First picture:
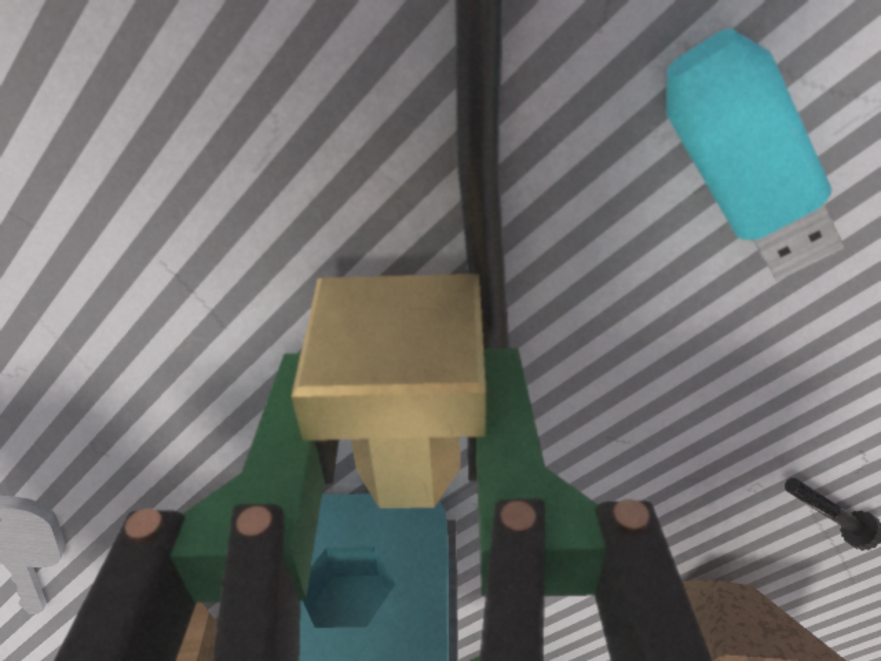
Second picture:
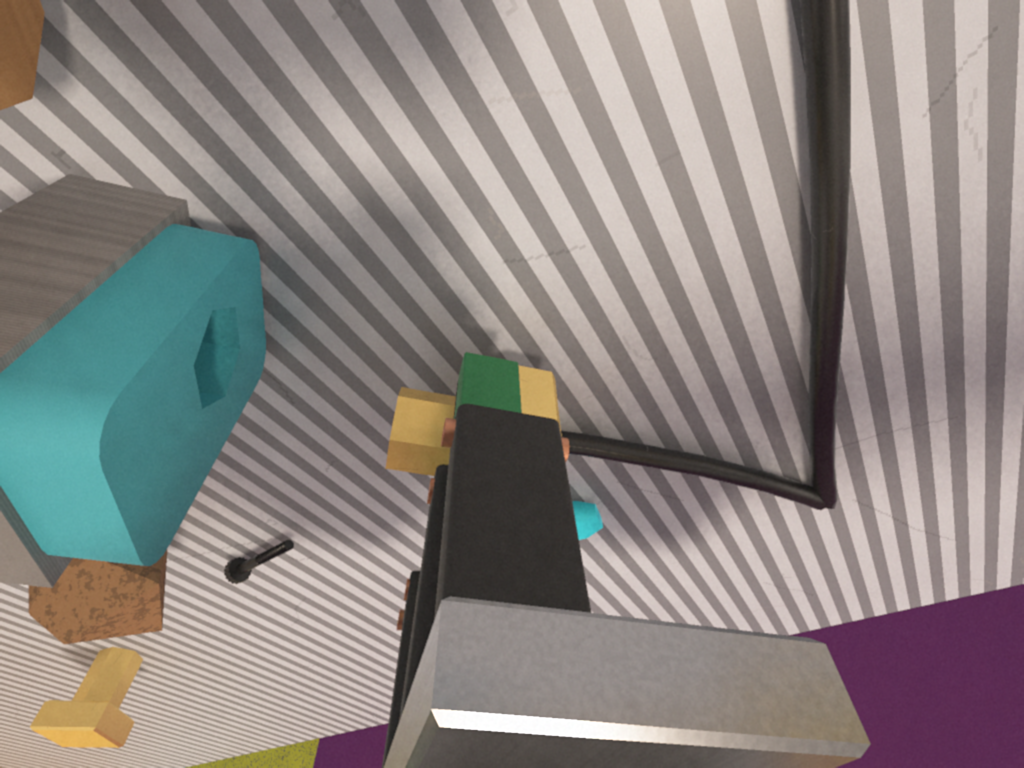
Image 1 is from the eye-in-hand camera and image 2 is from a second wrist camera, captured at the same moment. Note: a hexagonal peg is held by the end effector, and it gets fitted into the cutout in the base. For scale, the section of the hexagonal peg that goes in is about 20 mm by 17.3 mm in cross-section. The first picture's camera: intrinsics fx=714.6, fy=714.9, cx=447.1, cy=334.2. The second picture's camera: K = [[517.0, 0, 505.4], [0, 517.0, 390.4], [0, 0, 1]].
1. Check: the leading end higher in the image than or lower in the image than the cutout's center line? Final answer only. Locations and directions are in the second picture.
lower
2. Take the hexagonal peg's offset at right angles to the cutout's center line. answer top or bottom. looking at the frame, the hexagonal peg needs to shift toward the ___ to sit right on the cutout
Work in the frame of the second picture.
top
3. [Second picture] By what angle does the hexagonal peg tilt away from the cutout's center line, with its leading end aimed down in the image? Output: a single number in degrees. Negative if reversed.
0
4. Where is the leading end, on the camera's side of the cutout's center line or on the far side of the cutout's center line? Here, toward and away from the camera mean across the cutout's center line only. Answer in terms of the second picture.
far side
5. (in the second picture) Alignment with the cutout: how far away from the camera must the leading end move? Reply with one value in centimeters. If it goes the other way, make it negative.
-1.4
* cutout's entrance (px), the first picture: (345, 585)
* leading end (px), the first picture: (408, 469)
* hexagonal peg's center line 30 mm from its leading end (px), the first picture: (396, 355)
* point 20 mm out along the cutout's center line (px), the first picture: (333, 534)
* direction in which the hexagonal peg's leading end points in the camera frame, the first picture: [0.03, 0.75, 0.66]
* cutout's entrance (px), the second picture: (219, 356)
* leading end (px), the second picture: (393, 426)
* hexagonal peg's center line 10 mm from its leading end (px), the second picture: (435, 433)
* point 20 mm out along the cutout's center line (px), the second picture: (323, 374)
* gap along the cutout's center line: 3.5 cm
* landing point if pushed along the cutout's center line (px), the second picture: (235, 400)
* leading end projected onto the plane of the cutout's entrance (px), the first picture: (418, 567)
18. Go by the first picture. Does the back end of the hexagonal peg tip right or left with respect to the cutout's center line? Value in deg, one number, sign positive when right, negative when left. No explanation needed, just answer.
0
